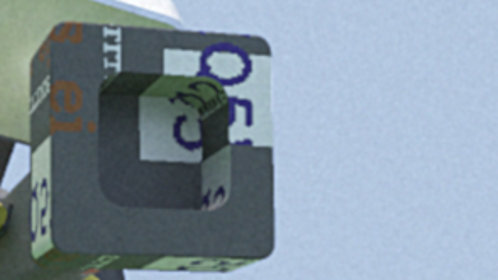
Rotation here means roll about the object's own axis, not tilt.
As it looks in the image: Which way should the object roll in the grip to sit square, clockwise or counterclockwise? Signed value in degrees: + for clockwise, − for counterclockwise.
16

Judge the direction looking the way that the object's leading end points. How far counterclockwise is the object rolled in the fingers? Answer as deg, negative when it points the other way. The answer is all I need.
-16

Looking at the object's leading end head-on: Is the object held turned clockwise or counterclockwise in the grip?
counterclockwise

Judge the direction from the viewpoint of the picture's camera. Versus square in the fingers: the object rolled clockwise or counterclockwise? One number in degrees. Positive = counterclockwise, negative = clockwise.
16
